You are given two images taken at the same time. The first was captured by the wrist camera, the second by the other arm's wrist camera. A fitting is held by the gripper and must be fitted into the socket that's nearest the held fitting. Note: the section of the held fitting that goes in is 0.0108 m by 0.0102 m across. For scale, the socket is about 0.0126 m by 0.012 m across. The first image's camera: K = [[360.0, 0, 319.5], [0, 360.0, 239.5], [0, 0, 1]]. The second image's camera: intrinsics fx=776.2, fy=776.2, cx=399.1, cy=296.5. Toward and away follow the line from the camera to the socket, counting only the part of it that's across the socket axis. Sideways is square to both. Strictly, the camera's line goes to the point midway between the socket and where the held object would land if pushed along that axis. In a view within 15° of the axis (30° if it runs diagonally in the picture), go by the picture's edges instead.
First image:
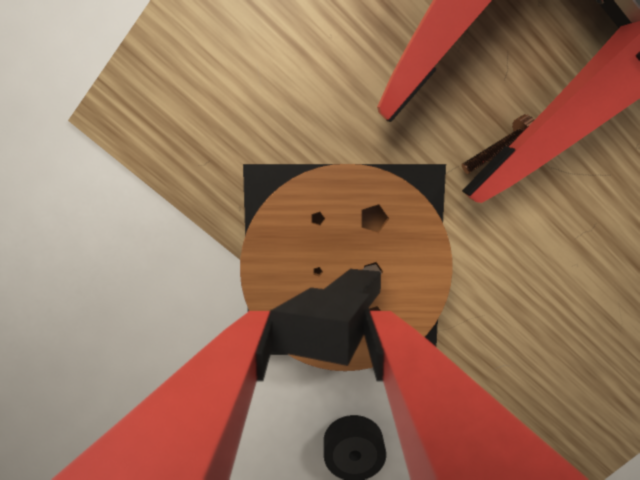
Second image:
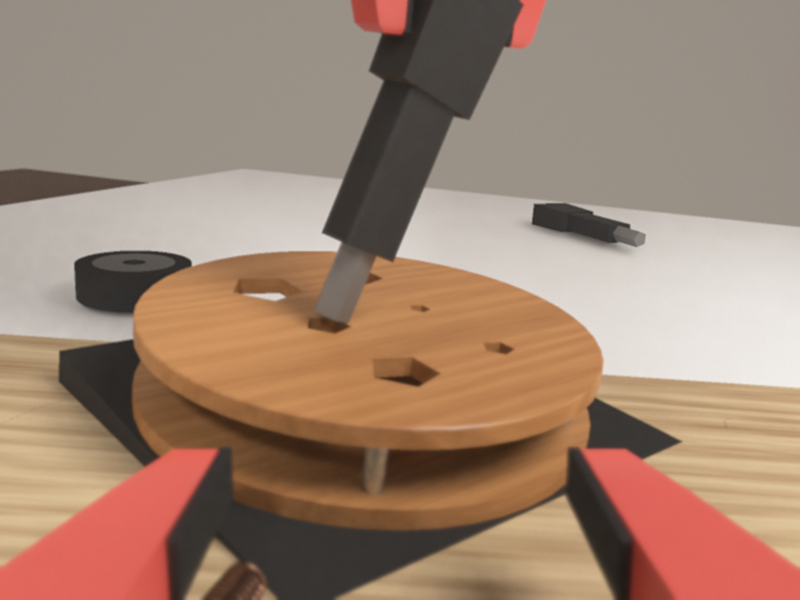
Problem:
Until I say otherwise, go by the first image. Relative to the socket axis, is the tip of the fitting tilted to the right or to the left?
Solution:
Right
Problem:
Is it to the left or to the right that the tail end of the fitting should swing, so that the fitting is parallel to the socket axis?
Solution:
Right
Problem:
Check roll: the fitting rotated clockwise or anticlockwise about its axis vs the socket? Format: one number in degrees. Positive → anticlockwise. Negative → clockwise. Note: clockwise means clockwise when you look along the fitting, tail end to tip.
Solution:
0
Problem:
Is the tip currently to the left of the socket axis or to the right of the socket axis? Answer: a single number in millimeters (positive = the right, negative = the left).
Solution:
-0.1
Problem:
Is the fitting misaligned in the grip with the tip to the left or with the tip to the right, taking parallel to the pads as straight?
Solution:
Right
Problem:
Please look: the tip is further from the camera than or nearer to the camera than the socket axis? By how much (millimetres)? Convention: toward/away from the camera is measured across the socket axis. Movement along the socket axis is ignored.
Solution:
Nearer, 0.3 mm
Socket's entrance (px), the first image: (372, 271)
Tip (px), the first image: (372, 272)
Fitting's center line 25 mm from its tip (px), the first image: (362, 283)
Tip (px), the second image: (329, 316)
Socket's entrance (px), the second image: (327, 324)
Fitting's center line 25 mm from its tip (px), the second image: (364, 231)
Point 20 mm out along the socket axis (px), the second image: (334, 255)
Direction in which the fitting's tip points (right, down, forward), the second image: [-0.38, 0.92, 0.06]
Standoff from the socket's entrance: 2.5 mm
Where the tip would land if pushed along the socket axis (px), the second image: (328, 324)
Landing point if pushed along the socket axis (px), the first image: (372, 271)
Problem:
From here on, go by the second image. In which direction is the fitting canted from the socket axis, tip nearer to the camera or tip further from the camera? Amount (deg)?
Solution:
Nearer, 14°
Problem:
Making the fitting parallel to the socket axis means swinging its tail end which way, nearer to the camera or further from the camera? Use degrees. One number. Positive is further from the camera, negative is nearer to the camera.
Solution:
-14
